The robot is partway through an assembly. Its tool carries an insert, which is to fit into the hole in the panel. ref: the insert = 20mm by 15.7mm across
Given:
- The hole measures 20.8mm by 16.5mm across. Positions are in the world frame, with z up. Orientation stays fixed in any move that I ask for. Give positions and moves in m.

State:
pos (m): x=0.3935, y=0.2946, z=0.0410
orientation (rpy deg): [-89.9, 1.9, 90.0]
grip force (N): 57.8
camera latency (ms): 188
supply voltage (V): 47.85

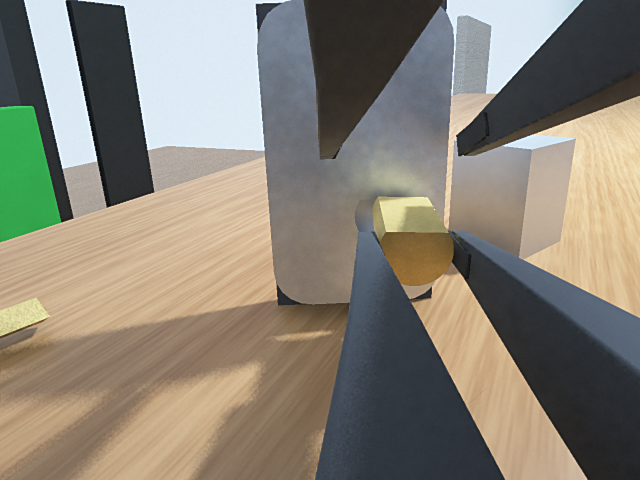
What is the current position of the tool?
x=0.3935, y=0.2946, z=0.0410
